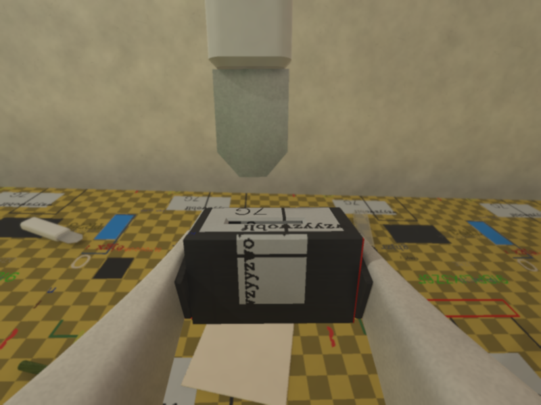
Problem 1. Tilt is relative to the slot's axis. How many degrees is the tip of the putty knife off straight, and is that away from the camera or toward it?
2°, toward the camera
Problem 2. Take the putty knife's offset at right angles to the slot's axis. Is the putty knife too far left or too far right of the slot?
left
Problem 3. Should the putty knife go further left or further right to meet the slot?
right
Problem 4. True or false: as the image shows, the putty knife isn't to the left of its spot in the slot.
False
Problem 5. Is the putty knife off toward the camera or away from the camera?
away from the camera
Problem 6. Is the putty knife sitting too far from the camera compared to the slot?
Yes
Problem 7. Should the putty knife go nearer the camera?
Yes
